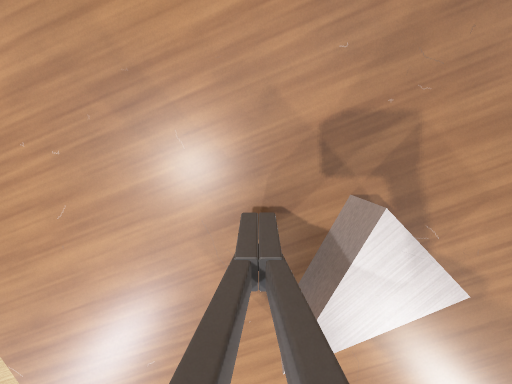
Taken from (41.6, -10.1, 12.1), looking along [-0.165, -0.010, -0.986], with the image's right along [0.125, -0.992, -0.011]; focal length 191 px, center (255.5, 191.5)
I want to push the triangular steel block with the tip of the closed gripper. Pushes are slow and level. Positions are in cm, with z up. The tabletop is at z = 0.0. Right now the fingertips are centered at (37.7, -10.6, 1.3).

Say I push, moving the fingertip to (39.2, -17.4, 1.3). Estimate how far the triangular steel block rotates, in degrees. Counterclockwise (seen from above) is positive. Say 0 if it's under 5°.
-33

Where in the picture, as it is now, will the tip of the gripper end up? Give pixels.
(376, 216)

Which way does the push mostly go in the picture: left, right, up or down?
right

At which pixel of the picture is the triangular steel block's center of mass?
(358, 276)

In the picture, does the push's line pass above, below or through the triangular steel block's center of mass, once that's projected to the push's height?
Above it

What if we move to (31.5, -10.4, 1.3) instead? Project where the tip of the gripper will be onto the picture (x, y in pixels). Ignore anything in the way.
(241, 317)

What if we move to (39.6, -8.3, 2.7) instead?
(215, 195)

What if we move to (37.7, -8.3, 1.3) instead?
(219, 221)

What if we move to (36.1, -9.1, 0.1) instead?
(232, 240)
